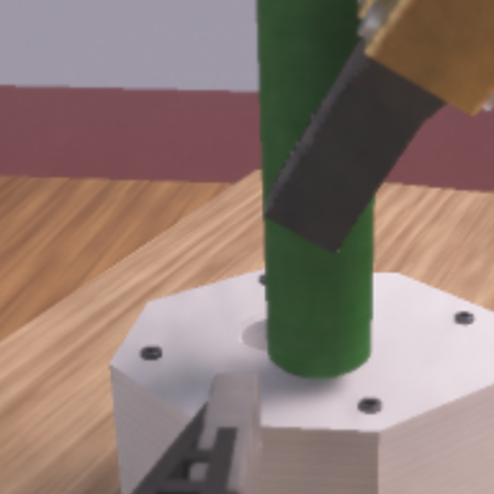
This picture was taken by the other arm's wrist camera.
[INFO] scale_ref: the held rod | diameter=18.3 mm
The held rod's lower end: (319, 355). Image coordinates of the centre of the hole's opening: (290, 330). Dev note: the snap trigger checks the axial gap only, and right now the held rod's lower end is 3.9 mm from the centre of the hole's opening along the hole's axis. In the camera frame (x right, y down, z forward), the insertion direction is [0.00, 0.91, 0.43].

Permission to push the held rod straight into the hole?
No. Tilt the held rod's rear end 5.8 degrees away from the viewer, pivoting on its leading end. Move the held rod 5 mm to the left and 20 mm away from the viewer. Then guide it straight in.
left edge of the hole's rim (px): (241, 330)
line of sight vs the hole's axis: 66.1 degrees
